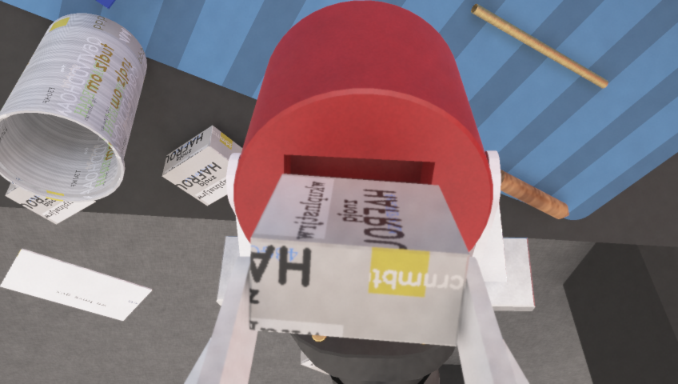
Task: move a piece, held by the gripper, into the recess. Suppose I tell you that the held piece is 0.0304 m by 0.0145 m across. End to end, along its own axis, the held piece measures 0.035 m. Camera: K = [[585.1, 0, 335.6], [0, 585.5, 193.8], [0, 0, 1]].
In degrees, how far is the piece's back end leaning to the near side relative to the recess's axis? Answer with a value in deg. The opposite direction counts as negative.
19

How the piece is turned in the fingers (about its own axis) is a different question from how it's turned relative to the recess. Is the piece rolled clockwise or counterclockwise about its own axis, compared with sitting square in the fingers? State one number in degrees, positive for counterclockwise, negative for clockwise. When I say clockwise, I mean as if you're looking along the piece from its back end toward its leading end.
-4

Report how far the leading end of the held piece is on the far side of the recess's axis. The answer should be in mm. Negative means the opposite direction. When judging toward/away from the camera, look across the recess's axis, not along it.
-1.7

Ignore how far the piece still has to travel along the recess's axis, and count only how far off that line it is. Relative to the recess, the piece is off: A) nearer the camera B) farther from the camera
A

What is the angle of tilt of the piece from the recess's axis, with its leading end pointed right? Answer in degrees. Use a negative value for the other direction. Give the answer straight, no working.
0
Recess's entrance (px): (357, 188)
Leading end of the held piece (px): (357, 214)
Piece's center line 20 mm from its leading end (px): (356, 253)
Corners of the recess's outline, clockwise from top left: (283, 154), (435, 162), (425, 220), (284, 213)
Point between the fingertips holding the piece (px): (355, 273)
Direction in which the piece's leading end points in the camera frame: [0.04, -0.29, 0.95]
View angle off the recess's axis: 36 deg
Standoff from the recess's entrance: 11.0 mm
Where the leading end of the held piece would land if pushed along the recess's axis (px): (357, 182)
